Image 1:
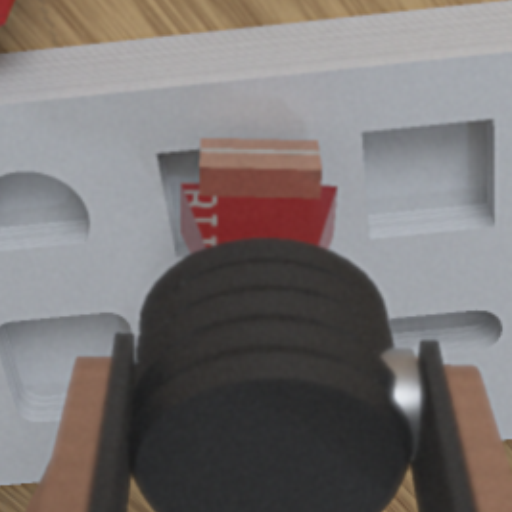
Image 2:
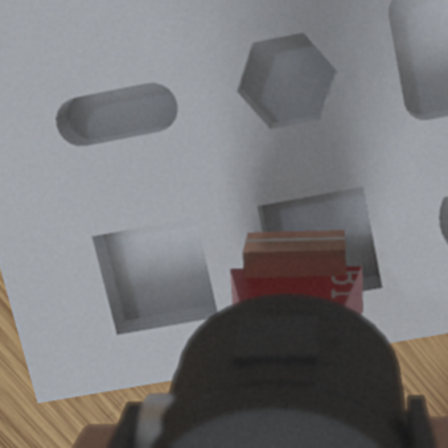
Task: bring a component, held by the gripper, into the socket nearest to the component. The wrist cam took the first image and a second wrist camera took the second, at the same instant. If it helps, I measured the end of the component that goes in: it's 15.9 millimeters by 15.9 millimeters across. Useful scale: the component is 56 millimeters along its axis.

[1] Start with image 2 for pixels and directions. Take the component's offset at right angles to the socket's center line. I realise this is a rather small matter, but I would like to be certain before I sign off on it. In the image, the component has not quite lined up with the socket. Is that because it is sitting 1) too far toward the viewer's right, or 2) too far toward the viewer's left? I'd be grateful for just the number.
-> 2

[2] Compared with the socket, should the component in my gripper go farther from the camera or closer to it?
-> It should go closer to the camera.

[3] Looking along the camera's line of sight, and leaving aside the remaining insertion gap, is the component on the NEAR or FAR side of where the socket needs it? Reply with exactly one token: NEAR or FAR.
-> FAR

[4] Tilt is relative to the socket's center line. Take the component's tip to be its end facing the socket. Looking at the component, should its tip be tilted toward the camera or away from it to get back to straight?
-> away

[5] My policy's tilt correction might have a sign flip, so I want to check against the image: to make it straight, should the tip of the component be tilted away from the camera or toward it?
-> The tip should be tilted away from the camera.

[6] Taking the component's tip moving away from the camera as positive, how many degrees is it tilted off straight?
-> -4°

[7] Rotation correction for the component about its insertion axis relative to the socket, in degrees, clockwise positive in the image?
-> -9

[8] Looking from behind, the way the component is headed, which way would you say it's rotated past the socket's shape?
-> Clockwise.
